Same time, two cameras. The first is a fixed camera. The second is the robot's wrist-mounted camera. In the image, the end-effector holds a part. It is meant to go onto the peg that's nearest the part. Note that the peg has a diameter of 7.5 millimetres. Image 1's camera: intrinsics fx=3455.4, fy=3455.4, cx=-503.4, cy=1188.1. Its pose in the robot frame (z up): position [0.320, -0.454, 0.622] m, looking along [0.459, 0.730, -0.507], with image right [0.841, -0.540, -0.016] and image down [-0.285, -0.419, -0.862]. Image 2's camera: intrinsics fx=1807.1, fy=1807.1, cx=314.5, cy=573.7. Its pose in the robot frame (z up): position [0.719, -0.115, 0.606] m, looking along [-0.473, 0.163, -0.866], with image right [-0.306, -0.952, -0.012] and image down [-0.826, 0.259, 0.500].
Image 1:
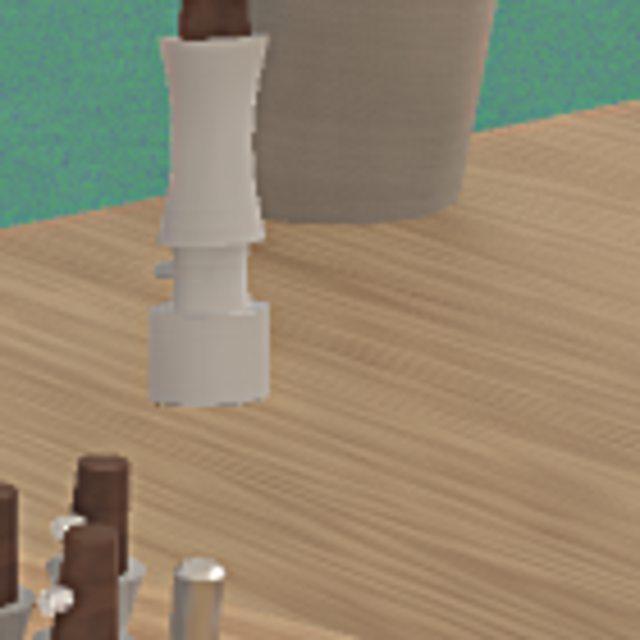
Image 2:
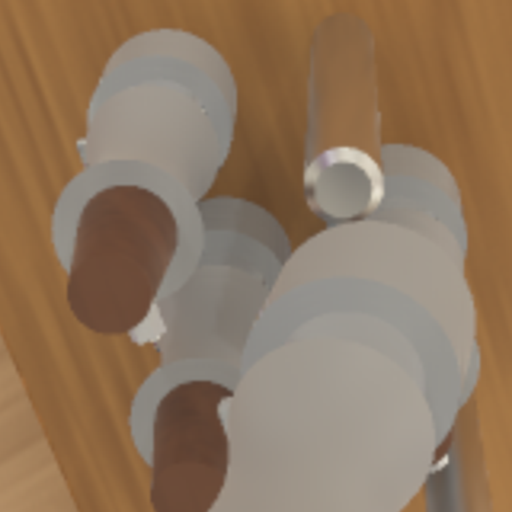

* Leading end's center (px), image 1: (208, 397)
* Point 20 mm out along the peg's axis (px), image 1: (212, 433)
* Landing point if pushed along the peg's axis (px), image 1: (192, 572)
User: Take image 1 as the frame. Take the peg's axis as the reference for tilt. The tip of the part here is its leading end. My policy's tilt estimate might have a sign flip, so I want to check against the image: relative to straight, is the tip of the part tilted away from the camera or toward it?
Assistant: The tip is tilted toward the camera.
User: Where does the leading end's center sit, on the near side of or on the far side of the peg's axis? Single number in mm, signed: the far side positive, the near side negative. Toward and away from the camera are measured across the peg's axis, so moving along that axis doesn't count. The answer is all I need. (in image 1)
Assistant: -3.2
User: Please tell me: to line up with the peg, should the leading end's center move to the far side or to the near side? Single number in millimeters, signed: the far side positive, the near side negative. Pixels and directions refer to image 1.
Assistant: 3.2
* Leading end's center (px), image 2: (372, 319)
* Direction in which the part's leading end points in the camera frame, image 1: [0.06, 0.93, 0.37]
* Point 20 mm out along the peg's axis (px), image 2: (343, 265)
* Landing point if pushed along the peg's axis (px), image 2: (368, 214)
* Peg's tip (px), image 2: (343, 190)
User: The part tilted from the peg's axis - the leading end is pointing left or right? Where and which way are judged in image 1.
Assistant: Right
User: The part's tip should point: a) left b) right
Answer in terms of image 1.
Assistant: a
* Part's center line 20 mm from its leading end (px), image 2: (334, 423)
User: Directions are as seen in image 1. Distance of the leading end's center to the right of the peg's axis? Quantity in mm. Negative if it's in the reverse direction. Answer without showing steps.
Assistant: -1.0
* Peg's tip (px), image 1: (200, 564)
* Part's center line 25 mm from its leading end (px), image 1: (211, 217)
